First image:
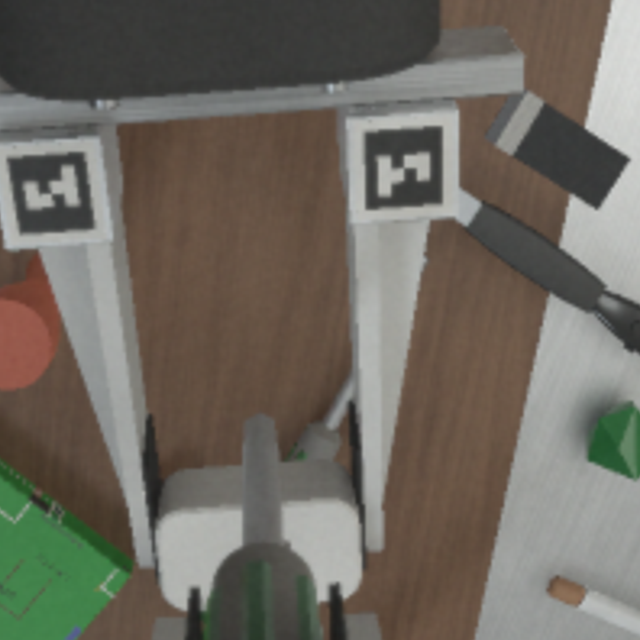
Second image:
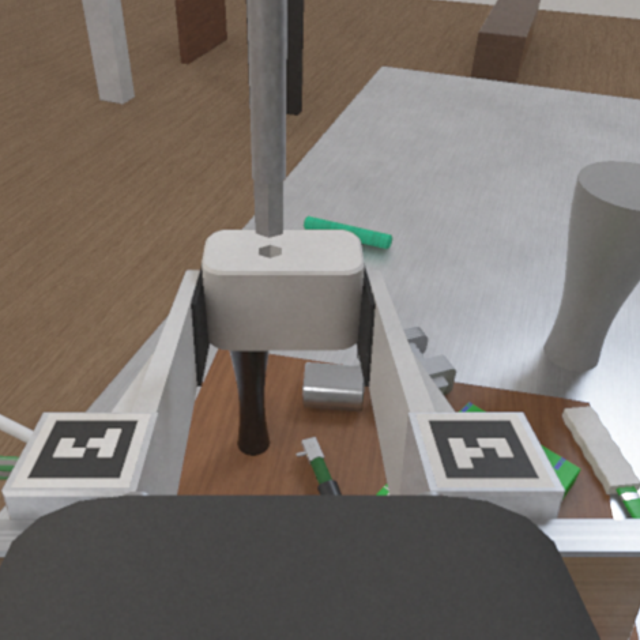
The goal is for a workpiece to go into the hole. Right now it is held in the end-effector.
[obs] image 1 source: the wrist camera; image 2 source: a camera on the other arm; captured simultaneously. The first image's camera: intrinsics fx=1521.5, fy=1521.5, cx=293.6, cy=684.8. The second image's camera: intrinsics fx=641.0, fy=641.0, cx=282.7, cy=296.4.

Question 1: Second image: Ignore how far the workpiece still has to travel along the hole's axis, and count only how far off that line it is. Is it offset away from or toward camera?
Toward
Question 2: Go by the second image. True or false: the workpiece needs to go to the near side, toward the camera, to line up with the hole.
False
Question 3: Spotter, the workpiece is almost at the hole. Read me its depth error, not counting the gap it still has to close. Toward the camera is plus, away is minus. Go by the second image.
+29.8 mm
